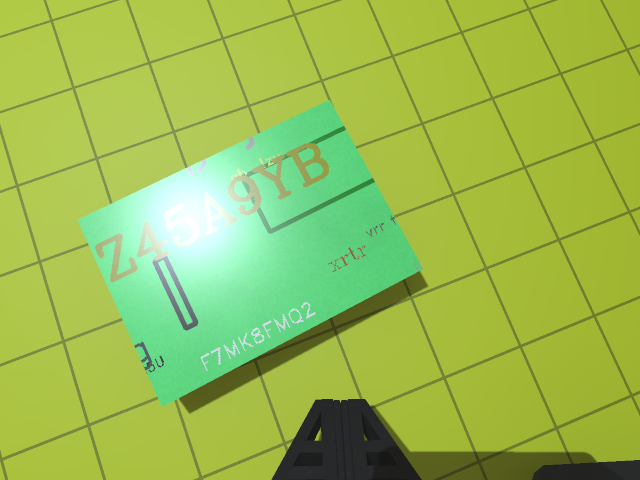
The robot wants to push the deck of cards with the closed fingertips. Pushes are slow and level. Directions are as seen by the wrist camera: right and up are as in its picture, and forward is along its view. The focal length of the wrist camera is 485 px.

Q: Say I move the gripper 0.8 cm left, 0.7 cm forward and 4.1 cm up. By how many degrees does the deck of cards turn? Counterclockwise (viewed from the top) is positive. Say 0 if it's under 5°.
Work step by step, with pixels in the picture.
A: The push goes from (339, 406) to (311, 263).
In the picture, it goes mostly up.
The center of mass is at (253, 248).
The push's line passes right of the center of mass.
Pushing up, right of the center of mass, turns it counterclockwise.
Answer: 15

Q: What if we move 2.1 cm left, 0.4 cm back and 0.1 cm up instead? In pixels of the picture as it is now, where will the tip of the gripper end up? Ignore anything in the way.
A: (264, 409)

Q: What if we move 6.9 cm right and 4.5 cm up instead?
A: (580, 251)

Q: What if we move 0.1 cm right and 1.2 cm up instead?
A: (345, 366)
